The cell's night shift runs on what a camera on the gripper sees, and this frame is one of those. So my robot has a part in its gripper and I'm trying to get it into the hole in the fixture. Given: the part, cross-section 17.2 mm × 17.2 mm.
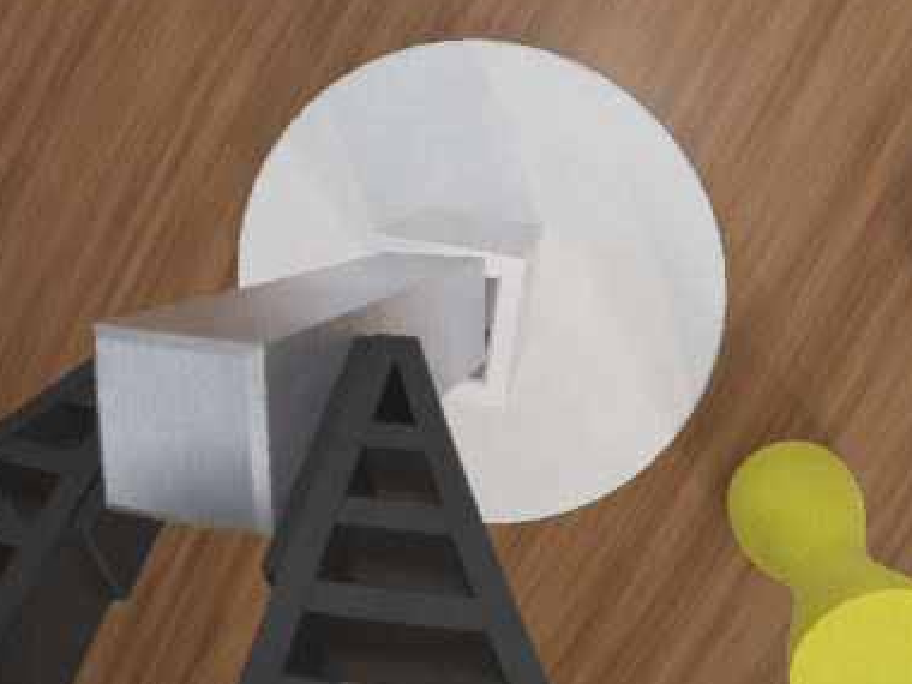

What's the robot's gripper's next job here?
Swing the part's tail end 6 degrees to the right and 2 degrees toward the bottom of the picture, pivoting on its tip. Turn it 9 degrees clockwise, as seen from its tail end. Move the part 1 mm to the left and 4 mm toward the bottom of the picture. Then push it straight in.

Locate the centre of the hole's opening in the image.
(436, 321)

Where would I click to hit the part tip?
(435, 305)

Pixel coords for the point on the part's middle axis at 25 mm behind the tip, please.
(389, 329)

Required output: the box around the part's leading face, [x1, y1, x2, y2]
[391, 258, 480, 352]

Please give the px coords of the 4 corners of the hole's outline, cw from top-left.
(392, 260), (496, 279), (482, 381), (379, 362)

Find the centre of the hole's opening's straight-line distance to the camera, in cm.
18.1 cm

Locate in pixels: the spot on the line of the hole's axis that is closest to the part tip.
(429, 330)

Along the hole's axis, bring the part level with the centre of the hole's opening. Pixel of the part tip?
(442, 297)
